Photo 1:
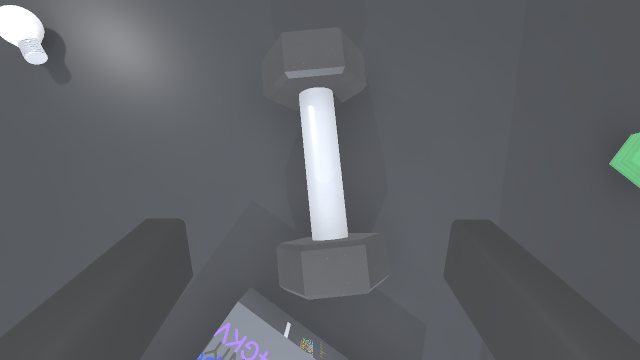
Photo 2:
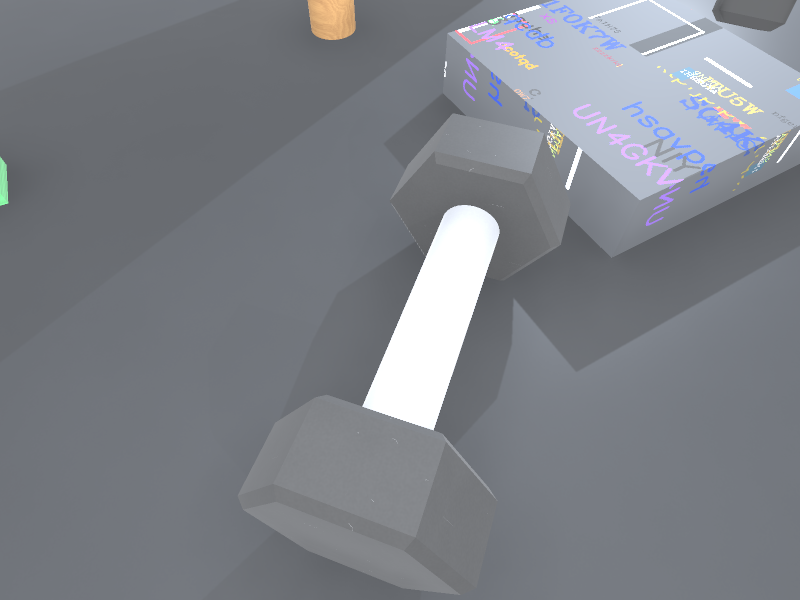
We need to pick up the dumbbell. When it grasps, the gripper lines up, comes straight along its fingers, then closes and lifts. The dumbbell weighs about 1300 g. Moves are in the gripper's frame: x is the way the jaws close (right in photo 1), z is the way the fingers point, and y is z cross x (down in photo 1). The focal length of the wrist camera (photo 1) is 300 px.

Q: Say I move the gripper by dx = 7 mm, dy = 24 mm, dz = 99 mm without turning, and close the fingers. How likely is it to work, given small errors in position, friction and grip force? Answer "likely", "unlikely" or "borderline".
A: borderline
